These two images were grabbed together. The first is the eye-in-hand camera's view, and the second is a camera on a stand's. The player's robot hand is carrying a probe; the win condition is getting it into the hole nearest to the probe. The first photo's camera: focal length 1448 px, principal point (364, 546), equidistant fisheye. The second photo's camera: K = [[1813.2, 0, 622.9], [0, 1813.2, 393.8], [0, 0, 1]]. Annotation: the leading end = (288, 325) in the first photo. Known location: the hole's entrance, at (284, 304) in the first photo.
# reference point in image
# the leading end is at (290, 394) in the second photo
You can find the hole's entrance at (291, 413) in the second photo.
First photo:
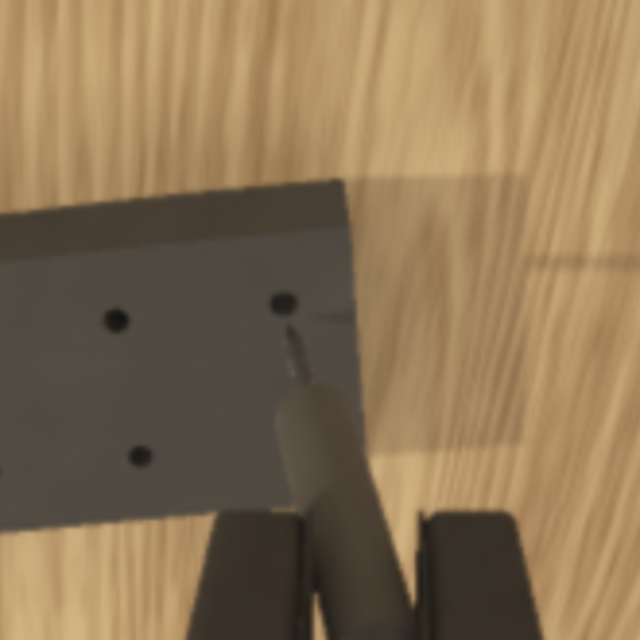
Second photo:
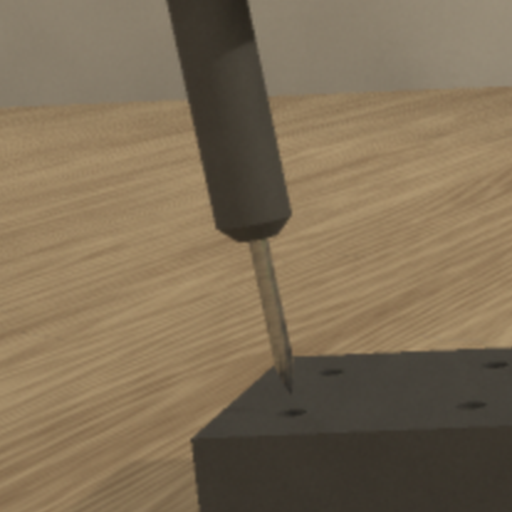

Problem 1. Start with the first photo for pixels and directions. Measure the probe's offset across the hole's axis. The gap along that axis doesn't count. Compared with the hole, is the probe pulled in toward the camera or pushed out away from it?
Pushed out
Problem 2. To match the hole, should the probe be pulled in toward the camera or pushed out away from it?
Pulled in
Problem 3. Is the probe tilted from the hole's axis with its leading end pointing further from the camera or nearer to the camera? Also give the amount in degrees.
0 degrees
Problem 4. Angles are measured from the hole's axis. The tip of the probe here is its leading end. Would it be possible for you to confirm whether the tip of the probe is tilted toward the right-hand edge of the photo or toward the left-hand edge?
It is tilted toward the left-hand edge.
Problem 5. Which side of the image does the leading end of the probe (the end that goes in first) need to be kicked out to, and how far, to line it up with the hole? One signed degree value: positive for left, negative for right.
-6°
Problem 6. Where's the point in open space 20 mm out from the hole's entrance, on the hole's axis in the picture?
(288, 391)
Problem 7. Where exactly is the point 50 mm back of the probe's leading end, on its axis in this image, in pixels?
(358, 582)
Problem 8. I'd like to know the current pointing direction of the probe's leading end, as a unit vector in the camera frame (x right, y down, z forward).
[-0.18, -0.62, 0.76]
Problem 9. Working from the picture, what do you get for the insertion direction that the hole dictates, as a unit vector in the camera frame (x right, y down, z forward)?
[-0.07, -0.63, 0.77]
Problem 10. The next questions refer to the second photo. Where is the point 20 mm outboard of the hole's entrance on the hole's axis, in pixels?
(273, 244)
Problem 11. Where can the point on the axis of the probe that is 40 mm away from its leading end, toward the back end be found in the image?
(218, 55)
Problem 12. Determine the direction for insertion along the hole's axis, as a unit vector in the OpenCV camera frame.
[0.06, 0.97, 0.23]
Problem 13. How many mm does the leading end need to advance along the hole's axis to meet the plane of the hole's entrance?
1.8 mm
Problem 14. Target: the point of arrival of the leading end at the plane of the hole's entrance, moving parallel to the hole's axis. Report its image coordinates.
(292, 409)
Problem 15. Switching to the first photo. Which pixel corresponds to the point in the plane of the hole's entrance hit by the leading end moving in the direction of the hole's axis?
(288, 318)
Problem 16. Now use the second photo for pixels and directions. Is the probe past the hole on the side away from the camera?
Yes
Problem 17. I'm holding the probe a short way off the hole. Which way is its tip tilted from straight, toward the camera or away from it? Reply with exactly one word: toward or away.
toward
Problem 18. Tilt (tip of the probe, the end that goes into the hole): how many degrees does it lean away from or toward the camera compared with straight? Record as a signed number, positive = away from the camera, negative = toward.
-2°
